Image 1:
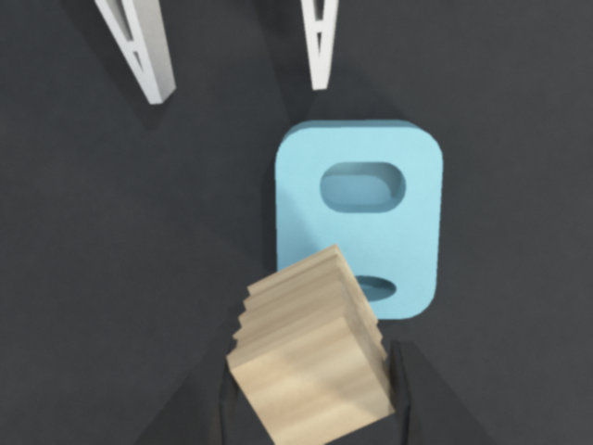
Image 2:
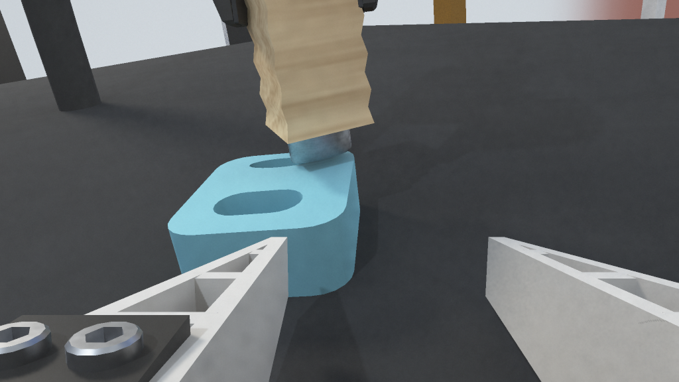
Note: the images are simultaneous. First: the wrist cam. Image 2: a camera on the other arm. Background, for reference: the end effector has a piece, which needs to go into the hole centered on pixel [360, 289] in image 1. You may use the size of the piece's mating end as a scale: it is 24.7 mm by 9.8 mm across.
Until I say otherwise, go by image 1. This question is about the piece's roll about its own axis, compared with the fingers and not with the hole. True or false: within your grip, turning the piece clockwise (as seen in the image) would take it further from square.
False
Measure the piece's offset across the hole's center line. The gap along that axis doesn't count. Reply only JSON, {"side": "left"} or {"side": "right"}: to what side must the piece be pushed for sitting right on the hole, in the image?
{"side": "right"}
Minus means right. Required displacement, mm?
-16.4 mm
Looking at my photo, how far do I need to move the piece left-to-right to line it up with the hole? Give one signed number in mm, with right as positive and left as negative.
+16.4 mm
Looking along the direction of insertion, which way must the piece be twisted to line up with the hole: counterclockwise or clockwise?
clockwise
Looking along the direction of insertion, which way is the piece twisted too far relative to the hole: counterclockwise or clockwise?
counterclockwise
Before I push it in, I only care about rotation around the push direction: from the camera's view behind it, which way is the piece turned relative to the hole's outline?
Counterclockwise
